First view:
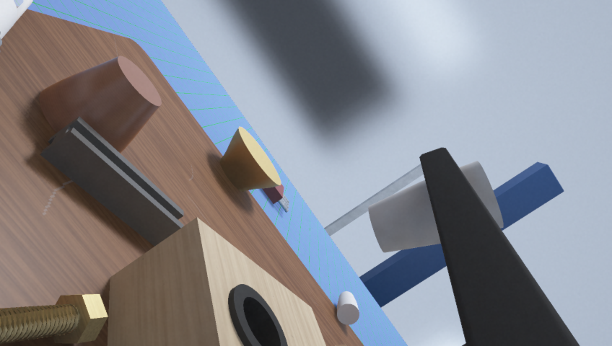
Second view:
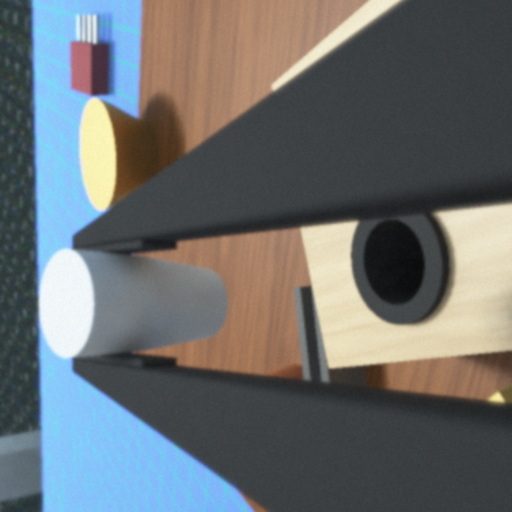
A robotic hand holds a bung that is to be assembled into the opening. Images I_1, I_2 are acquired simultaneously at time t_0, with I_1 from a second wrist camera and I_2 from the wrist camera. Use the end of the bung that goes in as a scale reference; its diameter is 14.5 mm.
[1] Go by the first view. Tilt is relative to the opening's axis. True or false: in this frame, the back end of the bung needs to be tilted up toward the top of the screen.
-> True
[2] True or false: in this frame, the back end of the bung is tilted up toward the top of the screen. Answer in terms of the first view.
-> False
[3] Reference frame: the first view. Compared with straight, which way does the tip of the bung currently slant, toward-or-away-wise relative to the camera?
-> Away from the camera
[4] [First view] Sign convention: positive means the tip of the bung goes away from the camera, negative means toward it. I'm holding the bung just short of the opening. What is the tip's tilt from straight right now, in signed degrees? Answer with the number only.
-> 5.5
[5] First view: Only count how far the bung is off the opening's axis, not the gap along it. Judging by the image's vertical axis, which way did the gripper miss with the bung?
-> Up
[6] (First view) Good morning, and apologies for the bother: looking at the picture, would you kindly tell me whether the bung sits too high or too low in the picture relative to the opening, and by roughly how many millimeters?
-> Too high, by 4 mm
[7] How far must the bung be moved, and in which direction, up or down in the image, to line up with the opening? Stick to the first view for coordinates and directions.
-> 4 mm down
